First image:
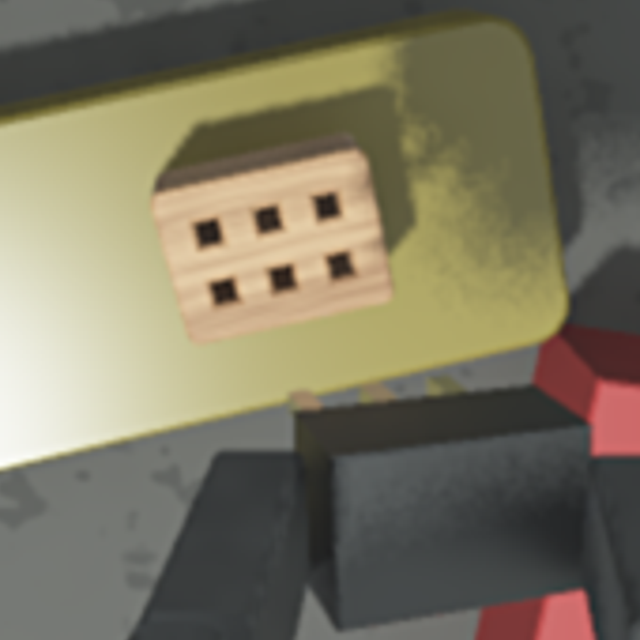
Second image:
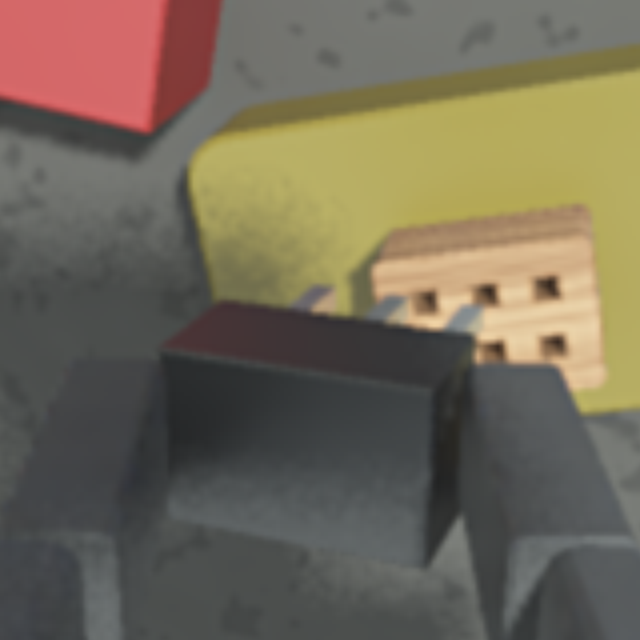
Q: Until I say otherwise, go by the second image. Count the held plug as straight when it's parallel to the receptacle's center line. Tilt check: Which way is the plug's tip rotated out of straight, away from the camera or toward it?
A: The tip is rotated 3° toward the camera.
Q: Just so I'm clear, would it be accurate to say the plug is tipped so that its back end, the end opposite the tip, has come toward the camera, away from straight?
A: No
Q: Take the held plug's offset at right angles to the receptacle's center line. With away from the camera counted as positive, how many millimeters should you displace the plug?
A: 10.1 mm
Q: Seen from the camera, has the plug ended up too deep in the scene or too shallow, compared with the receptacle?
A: Too shallow
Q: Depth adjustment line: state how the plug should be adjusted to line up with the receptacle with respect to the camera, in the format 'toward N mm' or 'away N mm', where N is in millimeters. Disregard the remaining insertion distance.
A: away 10.1 mm
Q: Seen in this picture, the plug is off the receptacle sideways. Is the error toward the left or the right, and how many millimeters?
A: Toward the left, 9.9 mm
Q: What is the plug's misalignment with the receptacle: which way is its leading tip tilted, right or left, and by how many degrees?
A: Right, 10 degrees
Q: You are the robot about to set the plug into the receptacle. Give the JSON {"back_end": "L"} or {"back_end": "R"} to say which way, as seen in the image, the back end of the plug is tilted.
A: {"back_end": "L"}
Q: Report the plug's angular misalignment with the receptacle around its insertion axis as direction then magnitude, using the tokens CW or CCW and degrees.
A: CW 11
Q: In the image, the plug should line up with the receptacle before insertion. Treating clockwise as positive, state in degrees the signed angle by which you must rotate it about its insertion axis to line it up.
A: -11°
